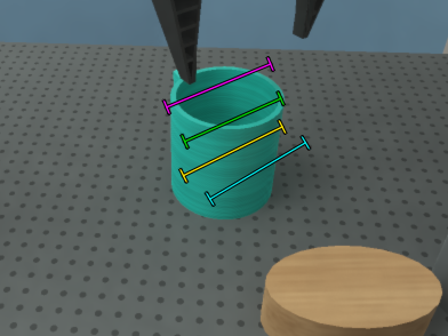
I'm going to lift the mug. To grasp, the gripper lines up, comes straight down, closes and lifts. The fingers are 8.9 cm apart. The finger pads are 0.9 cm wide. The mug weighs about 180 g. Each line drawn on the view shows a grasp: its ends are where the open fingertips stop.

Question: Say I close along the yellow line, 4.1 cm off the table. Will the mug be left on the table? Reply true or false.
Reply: false
